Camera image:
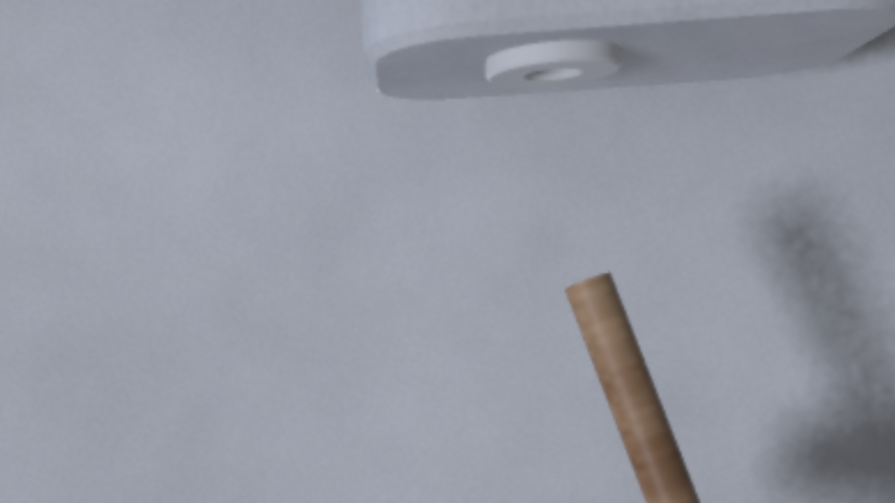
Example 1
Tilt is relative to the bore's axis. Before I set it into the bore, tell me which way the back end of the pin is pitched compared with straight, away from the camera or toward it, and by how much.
Toward the camera by 5°

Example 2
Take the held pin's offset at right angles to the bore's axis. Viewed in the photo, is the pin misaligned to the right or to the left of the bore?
Right

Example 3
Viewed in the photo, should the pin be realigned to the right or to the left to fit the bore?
Left

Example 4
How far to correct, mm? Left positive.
2.6 mm

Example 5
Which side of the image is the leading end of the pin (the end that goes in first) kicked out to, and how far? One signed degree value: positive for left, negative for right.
17°

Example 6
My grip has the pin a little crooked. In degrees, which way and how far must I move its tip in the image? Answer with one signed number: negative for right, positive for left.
-17°

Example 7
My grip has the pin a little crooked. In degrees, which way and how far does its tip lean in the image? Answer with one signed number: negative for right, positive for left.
17°

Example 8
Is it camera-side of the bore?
Yes.

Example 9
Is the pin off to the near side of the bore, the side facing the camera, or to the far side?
near

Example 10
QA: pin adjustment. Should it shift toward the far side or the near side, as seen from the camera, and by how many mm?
Far side, 8.9 mm
